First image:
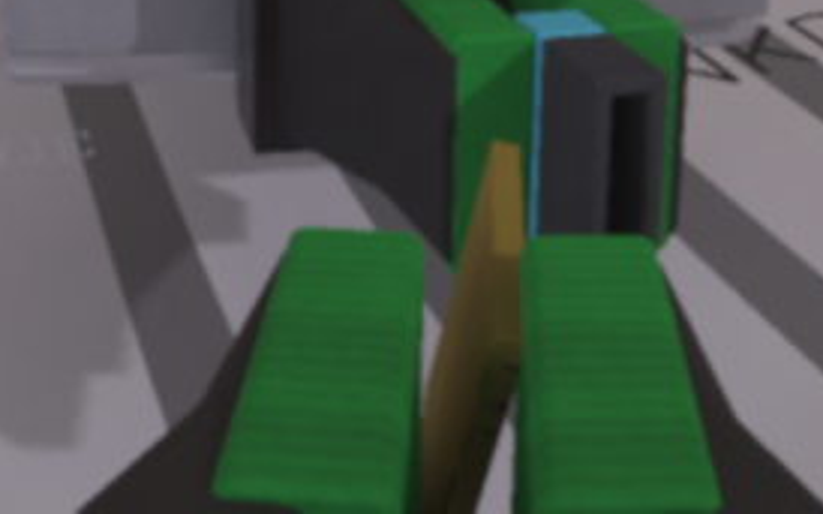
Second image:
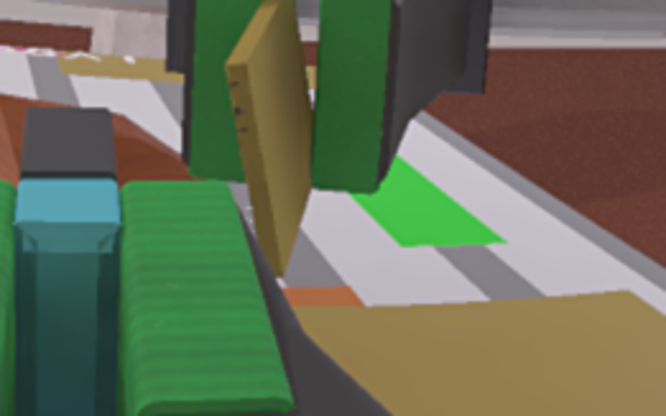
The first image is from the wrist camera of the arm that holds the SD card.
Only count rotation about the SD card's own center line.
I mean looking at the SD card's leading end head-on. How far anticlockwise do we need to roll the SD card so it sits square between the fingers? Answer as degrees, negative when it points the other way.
-12

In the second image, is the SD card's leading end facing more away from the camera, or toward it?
toward
